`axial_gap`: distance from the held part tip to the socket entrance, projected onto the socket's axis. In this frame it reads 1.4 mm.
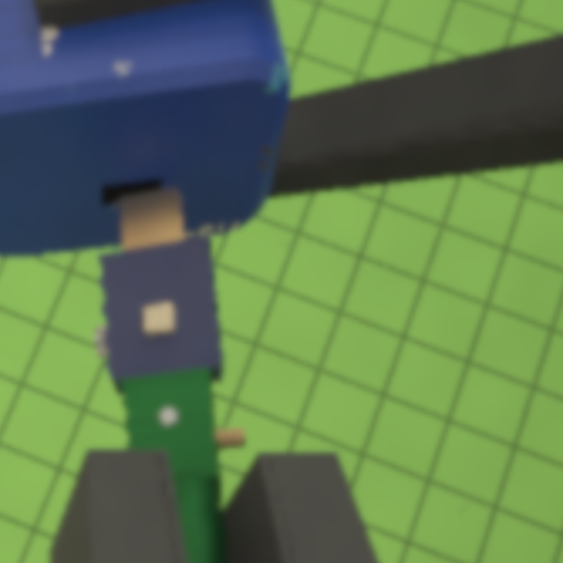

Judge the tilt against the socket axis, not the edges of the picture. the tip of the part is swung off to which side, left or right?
right

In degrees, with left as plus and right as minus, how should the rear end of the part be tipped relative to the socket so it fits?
-2°

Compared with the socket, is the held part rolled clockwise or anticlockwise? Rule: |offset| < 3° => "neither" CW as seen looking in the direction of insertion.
anticlockwise

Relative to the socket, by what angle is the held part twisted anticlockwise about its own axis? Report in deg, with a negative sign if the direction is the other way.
9

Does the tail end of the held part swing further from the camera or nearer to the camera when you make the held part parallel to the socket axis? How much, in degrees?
nearer, 14°

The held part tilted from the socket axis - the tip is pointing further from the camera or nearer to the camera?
nearer

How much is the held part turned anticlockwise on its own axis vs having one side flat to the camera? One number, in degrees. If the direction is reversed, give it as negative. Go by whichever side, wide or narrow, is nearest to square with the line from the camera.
3

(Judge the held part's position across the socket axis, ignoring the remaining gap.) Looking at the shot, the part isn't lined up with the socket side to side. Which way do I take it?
Left

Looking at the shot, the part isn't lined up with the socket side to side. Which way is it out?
Right
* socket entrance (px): (131, 192)
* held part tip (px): (149, 198)
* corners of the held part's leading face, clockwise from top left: (119, 198), (178, 186), (180, 199), (122, 210)
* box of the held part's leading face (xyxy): [119, 186, 180, 210]
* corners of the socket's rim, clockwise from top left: (100, 185), (163, 177), (161, 199), (100, 206)
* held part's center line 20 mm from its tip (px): (167, 390)
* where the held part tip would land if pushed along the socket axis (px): (148, 187)
